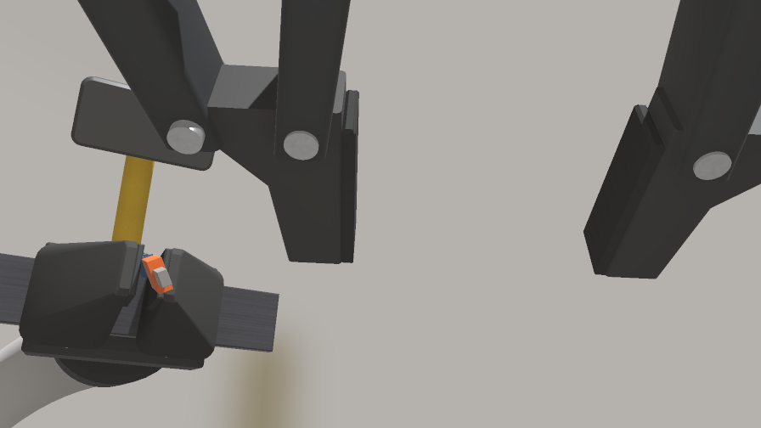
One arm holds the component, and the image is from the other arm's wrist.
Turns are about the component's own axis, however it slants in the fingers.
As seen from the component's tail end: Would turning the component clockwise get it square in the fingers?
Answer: No
